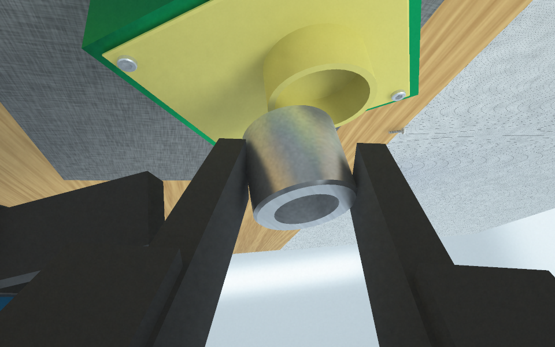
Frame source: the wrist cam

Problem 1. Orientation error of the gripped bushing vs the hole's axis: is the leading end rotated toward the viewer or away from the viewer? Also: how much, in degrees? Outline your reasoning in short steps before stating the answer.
If it were straight, the gripped bushing would be seen about 60° from end-on
It's seen about 54° from end-on
Its back end leans 60 - 54 = 6° toward the viewer, so its leading end points away from the viewer
=> 6 deg away
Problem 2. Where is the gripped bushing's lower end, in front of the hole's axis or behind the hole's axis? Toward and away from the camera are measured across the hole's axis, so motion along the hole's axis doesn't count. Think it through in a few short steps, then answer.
Leading end at x=288, y=138, hole at x=321, y=103
Gap along the axis ≈ 9.8 mm
Pushed straight in, it lands at x=285, y=116
Its miss has a component of 5.4 px away from the viewer
Scale that way ≈ 1.54 px/mm
Offset = 5.4 / 1.54 = 3.5 mm
=> behind
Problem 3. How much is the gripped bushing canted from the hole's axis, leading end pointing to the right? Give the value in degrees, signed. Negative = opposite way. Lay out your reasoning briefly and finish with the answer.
Leading end at x=288, y=138
20 mm back along its center line: x=300, y=185
If it were straight, that would be at x=296, y=189
The difference has a component of 5.2 px to the right
At about 2.95 px/mm, that's 5.2 / 2.95 = 1.8 mm
Its back end leans asin(1.8 / 20) = 5° that way, so its leading end points to the left
=> -5
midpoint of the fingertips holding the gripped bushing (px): x=299, y=171
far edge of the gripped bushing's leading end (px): x=295, y=162
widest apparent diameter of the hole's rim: 97 px
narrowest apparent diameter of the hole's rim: 56 px
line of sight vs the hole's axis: 55 deg
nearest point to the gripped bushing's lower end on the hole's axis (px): x=326, y=125
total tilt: 8 deg
